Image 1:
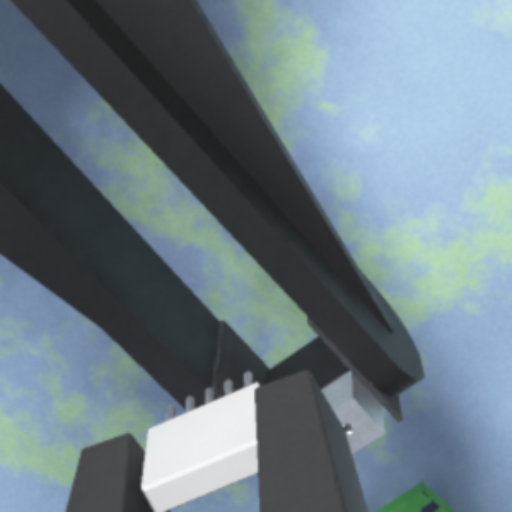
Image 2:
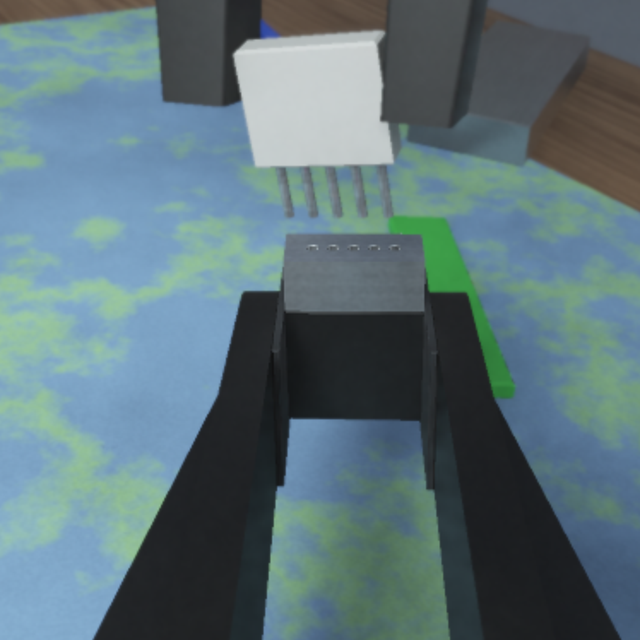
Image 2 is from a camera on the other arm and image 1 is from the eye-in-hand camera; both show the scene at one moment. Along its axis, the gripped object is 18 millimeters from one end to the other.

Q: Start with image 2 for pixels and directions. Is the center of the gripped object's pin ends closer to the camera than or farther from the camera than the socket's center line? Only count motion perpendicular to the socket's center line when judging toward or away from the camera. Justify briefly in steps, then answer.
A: Image 2: leading end at (338, 215), socket at (353, 247)
Image 1: leading end at (209, 391), socket at (319, 446)
Let g be the gap along the axis, d the offset away from image 2's camera, and s the offset to the right in image 2
s ≈ -1.7 mm
In image 2 it looks 3.1 mm out along the axis: 0.87 g + 0.49 d = 3.1
In image 1 it looks -13.1 mm across the axis (right is positive): 0.64 d - 0.77 s = -13.1
Solving: g = 16.2 mm, d = -22.5 mm
Final answer: Closer
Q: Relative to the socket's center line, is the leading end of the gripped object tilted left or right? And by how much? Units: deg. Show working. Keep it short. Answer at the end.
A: Leading end at (338, 215)
10 mm back along its center line: (322, 122)
If it were straight, that would be at (336, 121)
The difference has a component of 14.8 px left
At about 10.62 px/mm, that's 14.8 / 10.62 = 1.4 mm
Its back end leans asin(1.4 / 10) = 8° that way, so its leading end points right
Final answer: Right, 8 degrees
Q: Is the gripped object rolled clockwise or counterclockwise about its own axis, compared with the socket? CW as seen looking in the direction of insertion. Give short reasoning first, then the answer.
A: Across its leading end, its midline runs from (285, 216) to (393, 215)
Matched to the socket, that would run from (282, 222) to (394, 208)
So it's rolled about 15° clockwise
Final answer: Clockwise
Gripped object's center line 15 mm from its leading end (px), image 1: (209, 461)
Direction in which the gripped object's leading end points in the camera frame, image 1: [0.02, -0.24, 0.97]
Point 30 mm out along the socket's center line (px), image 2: (352, 14)
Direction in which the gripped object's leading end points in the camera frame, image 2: [0.18, 0.91, 0.38]
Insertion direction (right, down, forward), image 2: [0.04, 0.91, 0.41]
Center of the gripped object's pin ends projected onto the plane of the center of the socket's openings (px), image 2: (339, 353)
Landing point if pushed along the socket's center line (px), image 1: (223, 326)
